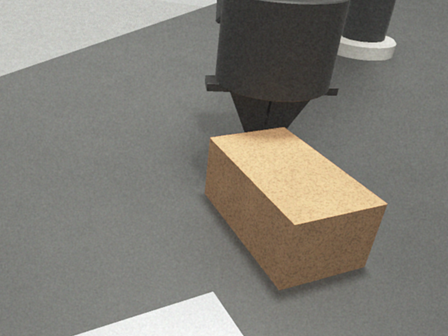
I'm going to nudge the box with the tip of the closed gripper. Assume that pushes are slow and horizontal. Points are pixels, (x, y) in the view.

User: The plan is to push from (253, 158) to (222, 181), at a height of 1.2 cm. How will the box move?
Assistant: It slides, and turns counterclockwise by about 20° (seen from above).
